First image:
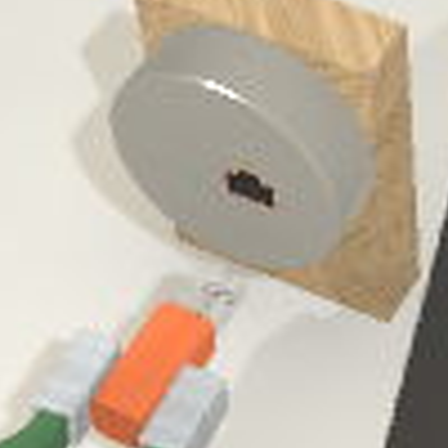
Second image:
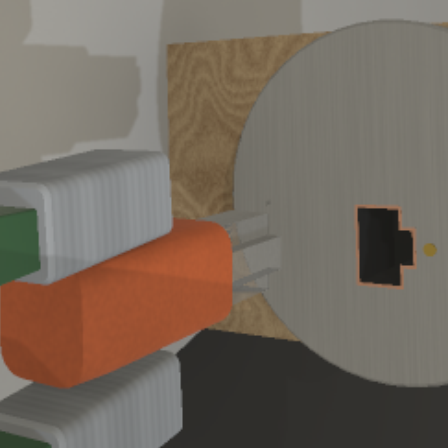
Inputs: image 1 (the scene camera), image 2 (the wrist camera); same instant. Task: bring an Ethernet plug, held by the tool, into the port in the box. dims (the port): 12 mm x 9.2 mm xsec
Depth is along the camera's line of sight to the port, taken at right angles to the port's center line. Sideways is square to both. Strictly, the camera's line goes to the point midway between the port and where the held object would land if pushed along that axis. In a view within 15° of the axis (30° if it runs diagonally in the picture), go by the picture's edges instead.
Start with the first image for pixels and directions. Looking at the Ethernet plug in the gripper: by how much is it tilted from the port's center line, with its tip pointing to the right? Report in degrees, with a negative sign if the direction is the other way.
-1
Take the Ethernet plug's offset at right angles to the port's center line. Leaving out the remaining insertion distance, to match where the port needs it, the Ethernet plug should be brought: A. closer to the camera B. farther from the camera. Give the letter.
A
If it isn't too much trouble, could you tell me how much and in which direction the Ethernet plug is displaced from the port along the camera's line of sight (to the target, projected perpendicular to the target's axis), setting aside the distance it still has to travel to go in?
14 mm away from the camera
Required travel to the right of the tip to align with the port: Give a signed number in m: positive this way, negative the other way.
-0.007
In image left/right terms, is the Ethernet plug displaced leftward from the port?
No
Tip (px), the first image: (223, 276)
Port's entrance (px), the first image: (250, 189)
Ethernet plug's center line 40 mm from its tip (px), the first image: (128, 411)
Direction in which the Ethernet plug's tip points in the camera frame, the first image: [0.44, -0.68, 0.59]
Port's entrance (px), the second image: (379, 246)
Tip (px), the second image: (250, 248)
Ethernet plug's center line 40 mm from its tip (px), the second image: (68, 312)
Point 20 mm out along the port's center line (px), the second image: (322, 268)
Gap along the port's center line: 0.013 m
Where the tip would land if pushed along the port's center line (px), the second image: (292, 236)
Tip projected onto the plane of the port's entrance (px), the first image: (253, 235)
